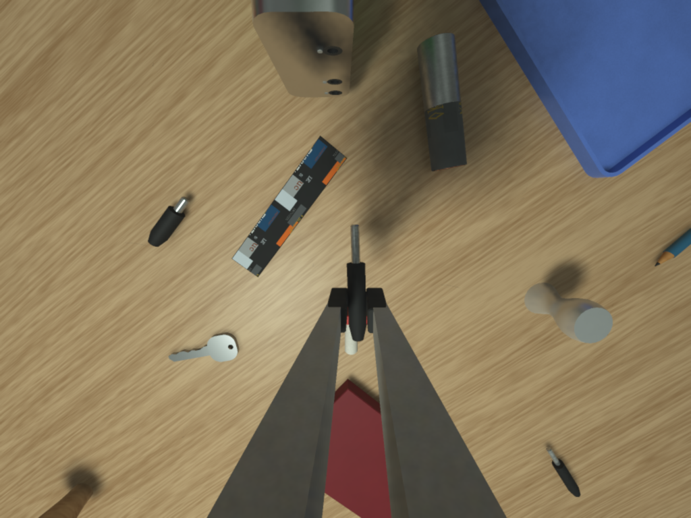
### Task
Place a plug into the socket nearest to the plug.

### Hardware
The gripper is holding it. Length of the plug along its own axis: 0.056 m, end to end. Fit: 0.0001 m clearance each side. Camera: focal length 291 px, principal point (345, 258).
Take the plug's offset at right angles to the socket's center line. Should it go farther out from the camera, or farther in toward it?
Farther in toward the camera, 1.5 mm.
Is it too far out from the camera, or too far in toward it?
Too far out from the camera, 1.5 mm.
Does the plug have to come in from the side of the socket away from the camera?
Yes
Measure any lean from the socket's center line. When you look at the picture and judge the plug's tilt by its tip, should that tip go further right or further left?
The tip should go further right.
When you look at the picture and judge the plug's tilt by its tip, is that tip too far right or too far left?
The tip is too far left.
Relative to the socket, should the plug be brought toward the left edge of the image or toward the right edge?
It should be brought toward the left edge.
